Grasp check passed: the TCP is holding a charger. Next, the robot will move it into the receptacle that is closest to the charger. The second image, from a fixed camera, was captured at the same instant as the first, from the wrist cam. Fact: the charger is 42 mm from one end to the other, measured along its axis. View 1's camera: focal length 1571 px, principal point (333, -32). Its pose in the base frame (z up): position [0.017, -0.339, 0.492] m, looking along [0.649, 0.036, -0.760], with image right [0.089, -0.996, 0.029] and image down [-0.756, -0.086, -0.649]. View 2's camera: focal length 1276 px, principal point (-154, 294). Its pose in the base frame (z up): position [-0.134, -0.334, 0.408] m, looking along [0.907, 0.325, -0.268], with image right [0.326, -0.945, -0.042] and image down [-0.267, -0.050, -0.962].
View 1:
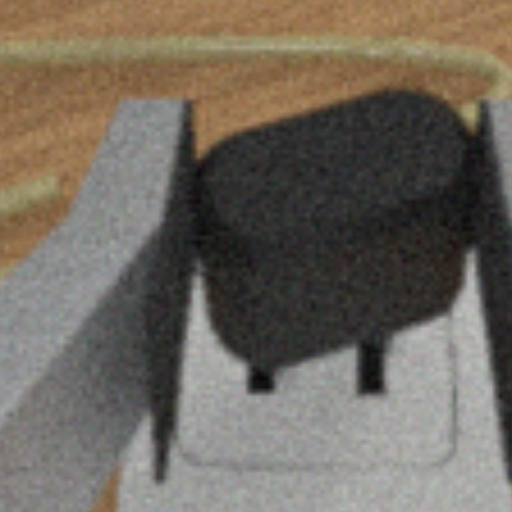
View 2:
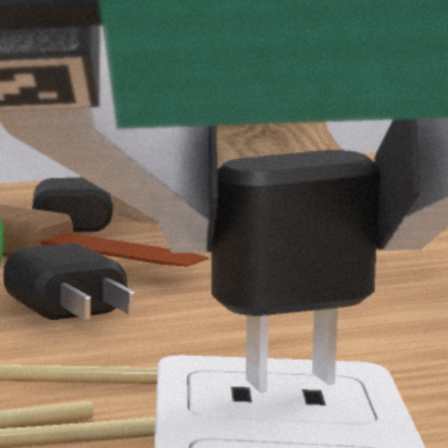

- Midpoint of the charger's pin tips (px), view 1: (335, 351)
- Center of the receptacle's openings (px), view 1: (317, 362)
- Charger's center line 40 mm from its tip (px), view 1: (335, 172)
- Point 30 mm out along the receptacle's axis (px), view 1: (323, 228)
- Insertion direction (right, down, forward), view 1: [-0.03, 0.65, 0.76]
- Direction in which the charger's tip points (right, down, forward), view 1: [0.00, 0.62, 0.78]
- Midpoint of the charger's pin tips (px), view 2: (289, 383)
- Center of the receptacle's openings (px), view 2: (277, 395)
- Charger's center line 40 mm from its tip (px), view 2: (295, 169)
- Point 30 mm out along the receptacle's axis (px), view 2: (285, 236)
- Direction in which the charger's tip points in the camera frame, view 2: [0.08, 0.95, 0.29]
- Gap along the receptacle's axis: 2 mm
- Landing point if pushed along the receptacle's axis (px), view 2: (289, 395)
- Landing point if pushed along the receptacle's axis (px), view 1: (334, 361)
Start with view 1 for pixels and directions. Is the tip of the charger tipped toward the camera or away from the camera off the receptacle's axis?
Away
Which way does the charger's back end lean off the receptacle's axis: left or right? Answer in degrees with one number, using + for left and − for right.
2
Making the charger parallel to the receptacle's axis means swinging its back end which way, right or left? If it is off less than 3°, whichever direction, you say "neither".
neither
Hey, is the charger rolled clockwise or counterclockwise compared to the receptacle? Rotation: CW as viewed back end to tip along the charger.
Counterclockwise
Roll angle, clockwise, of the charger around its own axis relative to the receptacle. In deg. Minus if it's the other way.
-19
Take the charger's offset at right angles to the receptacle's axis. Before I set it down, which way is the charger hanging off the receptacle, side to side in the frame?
Right
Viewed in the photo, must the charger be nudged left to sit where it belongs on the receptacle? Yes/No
Yes
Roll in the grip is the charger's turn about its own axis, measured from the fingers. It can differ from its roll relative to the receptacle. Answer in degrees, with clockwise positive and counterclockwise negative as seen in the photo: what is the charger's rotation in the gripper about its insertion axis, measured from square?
-19°
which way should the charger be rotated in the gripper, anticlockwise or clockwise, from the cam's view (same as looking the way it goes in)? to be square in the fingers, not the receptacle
clockwise
